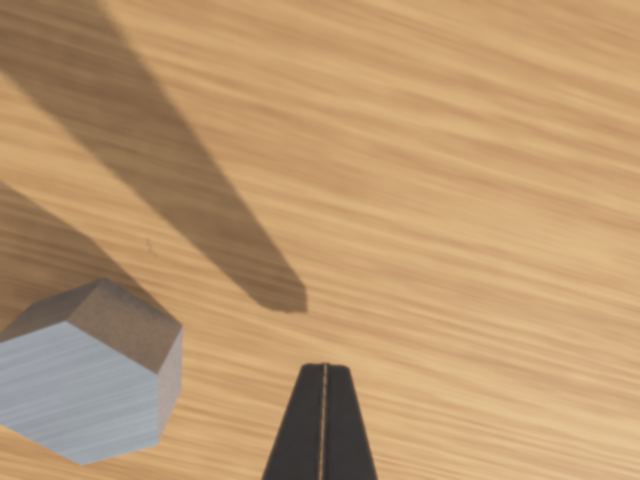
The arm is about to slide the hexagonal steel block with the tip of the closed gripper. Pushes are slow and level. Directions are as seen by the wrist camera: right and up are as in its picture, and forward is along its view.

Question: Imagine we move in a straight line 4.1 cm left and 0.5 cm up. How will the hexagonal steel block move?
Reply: It slides, and turns counterclockwise by about 15° (seen from above).
